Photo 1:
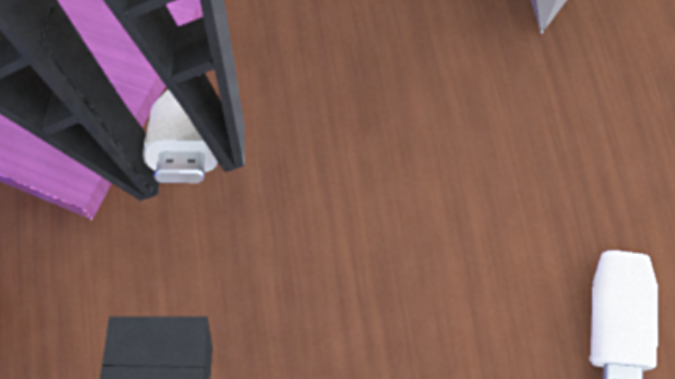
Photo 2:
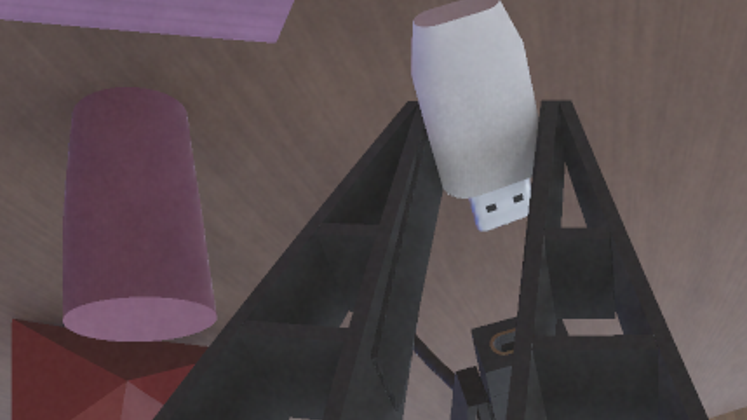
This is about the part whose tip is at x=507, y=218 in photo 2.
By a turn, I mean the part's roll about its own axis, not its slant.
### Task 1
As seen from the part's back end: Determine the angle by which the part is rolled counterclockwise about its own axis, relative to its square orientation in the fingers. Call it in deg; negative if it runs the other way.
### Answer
26
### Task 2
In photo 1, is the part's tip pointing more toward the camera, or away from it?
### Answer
toward
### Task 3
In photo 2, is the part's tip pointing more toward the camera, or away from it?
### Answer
away
